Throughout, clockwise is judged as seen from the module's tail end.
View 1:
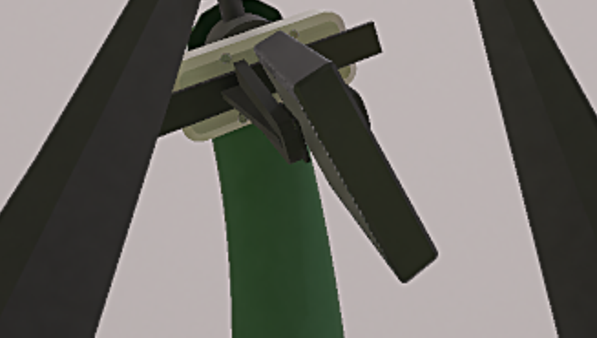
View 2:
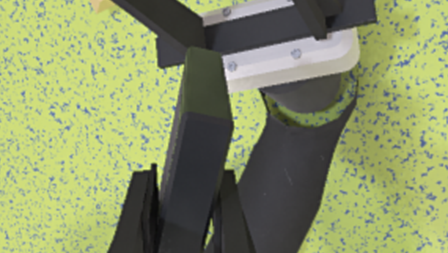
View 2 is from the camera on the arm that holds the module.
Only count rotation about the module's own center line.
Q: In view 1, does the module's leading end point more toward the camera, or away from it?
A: toward
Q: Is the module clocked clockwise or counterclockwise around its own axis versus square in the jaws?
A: clockwise
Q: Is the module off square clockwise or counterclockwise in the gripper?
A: clockwise
